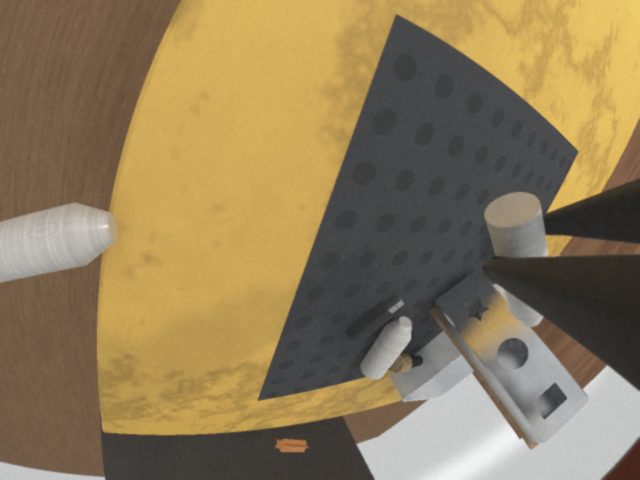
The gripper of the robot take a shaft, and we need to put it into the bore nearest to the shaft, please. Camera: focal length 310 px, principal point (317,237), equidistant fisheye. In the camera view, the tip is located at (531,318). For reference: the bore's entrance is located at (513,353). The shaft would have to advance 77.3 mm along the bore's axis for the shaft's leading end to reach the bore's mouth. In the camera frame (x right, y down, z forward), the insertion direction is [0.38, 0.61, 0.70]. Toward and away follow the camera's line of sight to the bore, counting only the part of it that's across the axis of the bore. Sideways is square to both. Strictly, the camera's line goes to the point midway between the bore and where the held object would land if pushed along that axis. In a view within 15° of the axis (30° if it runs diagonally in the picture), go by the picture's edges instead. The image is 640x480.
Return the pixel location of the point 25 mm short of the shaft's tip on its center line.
(527,286)
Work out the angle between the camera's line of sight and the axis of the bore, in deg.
18.9
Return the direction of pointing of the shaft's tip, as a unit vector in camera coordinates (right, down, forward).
[0.51, 0.77, 0.38]
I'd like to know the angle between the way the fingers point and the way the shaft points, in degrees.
67.7
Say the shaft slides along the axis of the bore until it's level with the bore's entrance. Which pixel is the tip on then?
(509,358)
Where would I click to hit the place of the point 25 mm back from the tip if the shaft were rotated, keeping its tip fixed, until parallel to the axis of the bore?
(541,297)
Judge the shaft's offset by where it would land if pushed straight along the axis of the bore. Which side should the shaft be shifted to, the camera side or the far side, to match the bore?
The far side, 5 mm.
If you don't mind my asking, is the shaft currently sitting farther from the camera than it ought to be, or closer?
closer
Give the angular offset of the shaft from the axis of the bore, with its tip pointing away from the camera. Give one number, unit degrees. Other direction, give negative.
-7.2
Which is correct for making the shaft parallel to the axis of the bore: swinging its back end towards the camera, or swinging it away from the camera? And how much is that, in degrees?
7.2 deg towards
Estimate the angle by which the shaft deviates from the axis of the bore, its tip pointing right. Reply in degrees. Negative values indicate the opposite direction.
+20.8
